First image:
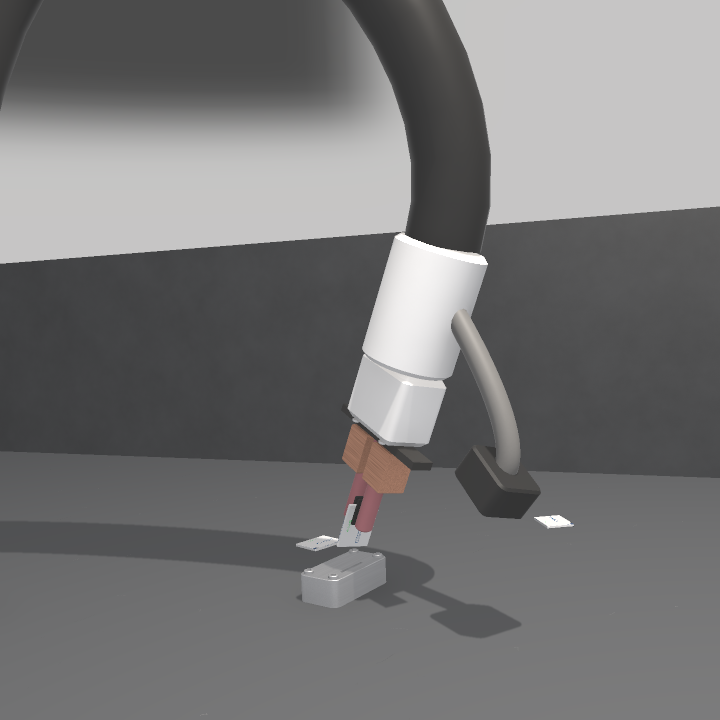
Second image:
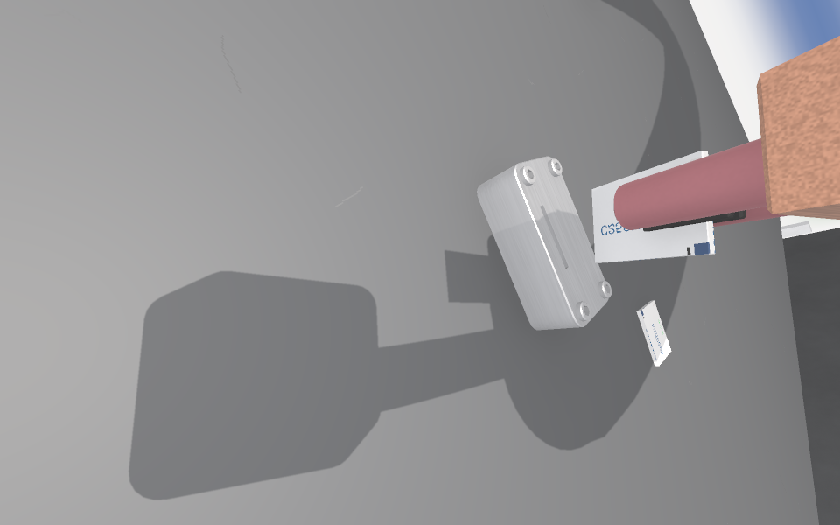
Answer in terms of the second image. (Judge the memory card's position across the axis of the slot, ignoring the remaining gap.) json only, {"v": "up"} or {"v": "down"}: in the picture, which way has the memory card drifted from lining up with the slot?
{"v": "down"}
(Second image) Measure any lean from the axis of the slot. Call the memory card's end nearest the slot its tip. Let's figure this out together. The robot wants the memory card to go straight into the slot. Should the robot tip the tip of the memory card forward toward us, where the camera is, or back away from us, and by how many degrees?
Forward toward us, 21 degrees.
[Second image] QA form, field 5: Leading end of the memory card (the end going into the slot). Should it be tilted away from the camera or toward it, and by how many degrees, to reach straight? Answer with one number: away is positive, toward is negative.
-21°
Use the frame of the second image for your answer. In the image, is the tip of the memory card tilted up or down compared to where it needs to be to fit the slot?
up
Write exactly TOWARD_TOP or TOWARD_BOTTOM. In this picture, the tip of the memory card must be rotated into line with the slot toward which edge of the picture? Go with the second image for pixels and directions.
TOWARD_BOTTOM
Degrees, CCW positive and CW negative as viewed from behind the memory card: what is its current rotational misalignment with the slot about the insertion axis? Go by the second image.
-22°
